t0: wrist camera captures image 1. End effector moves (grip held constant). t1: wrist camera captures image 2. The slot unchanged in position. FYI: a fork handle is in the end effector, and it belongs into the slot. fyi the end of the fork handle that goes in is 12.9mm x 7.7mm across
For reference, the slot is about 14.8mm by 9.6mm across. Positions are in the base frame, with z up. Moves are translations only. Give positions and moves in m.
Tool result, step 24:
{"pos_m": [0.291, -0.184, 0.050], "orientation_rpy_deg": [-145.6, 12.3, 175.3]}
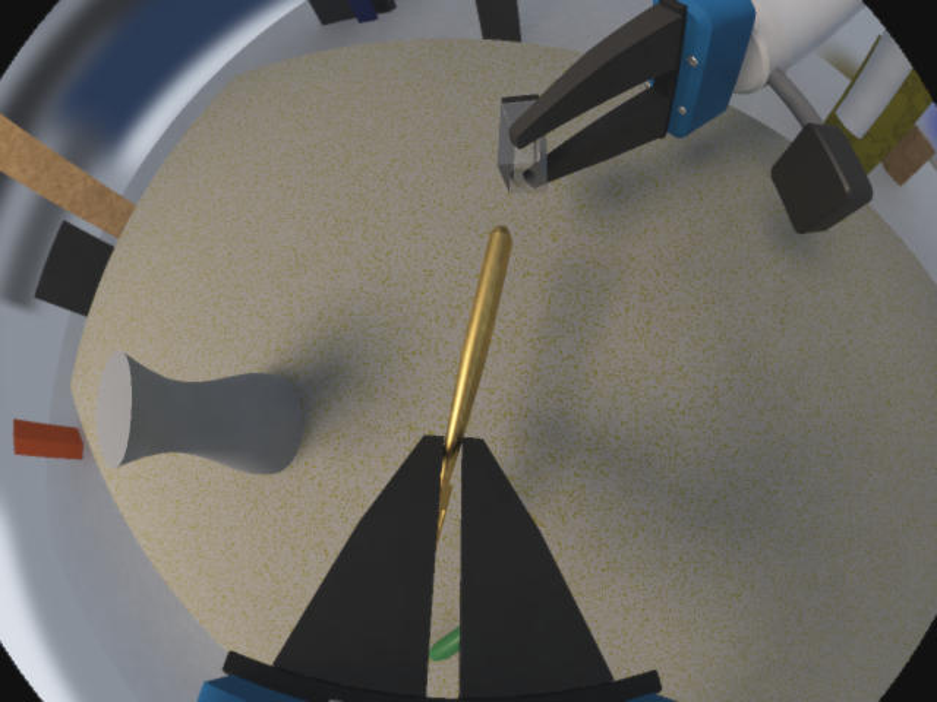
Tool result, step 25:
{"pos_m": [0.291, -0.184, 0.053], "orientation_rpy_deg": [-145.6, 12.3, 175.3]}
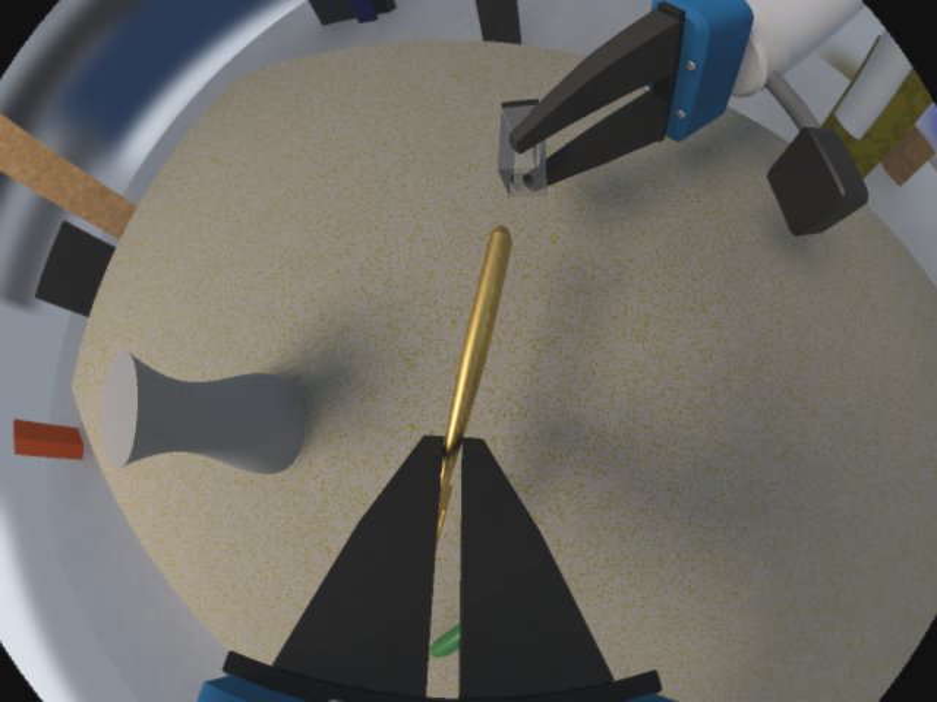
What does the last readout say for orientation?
[-145.6, 12.3, 175.3]
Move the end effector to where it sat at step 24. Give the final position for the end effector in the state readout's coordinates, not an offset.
[0.291, -0.184, 0.050]
